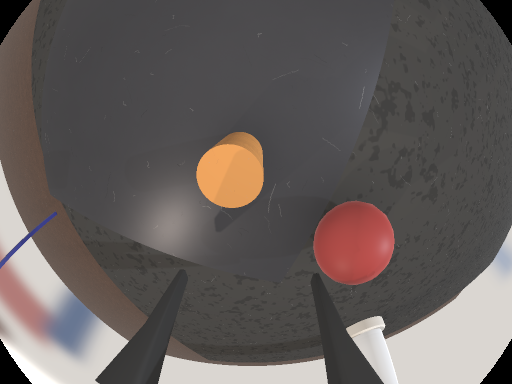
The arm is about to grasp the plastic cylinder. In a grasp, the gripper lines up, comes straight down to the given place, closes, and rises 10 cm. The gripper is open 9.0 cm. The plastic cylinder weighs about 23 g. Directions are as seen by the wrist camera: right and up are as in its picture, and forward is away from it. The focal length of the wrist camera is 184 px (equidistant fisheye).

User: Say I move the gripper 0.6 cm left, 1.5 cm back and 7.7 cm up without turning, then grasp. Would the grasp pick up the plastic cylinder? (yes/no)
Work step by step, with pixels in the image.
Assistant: Open fingertips: (165, 164) and (314, 163)
Their height above the table: 1.1 cm
Way in: clear.
The fingers overlap it by 3.0 cm from their tips.
Width at the pads: 2.7 cm
Once gripped, the pads press on it head-on.
Weight: about 23 g
Center of mass: (235, 163), 0.2 cm horizontally from the middle of where it's gripped
The pads can hold that.
Answer: yes

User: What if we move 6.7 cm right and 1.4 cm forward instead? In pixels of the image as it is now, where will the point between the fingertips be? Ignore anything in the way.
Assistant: (331, 266)

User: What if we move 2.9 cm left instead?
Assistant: (207, 277)
